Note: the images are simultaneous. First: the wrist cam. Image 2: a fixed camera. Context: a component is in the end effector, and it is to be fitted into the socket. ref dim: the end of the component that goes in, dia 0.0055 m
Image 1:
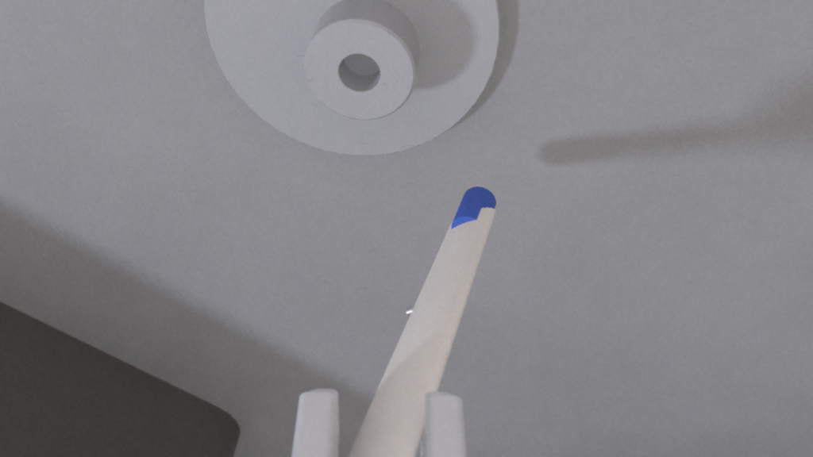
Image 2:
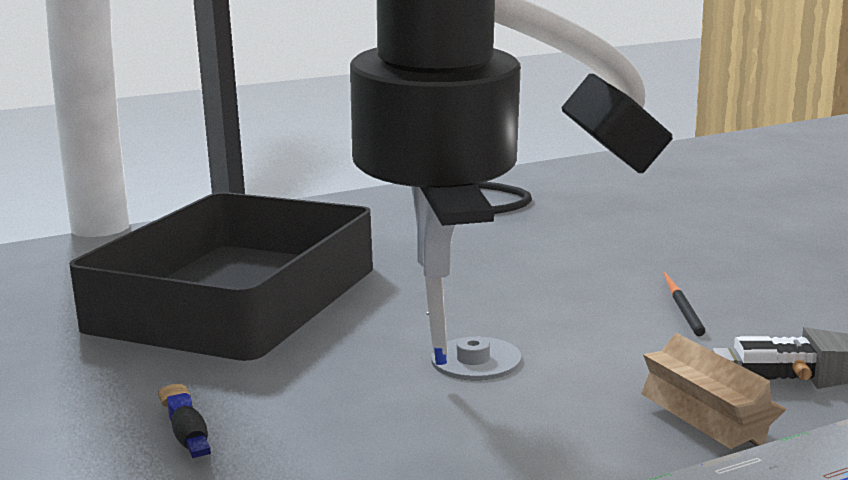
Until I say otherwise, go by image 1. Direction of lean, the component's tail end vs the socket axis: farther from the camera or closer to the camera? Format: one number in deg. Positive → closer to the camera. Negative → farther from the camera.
-2.0
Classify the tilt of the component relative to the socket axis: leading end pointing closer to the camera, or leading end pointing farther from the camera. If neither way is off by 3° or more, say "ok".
ok
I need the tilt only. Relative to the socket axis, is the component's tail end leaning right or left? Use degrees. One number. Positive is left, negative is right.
12.1
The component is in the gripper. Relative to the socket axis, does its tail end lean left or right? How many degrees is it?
12.1° left
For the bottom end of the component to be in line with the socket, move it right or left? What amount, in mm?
21.2 mm left
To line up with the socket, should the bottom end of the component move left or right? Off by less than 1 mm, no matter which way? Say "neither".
left
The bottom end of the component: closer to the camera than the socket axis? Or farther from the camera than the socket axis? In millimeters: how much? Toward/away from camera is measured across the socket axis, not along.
19.8 mm farther
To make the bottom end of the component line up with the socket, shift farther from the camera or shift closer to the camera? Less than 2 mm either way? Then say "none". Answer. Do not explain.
closer
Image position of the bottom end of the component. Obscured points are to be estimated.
[480, 199]
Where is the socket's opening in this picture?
[359, 73]
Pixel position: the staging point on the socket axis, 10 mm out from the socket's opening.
[349, 108]
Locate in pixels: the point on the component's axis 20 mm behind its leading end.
[448, 282]
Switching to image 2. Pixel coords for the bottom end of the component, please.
[441, 363]
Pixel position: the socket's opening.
[473, 343]
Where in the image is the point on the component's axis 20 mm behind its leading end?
[437, 322]
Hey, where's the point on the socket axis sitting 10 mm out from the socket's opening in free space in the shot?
[473, 324]
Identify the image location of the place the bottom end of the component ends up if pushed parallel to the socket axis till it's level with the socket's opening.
[441, 364]
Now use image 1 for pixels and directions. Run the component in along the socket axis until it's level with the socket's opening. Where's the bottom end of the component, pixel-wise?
[480, 196]
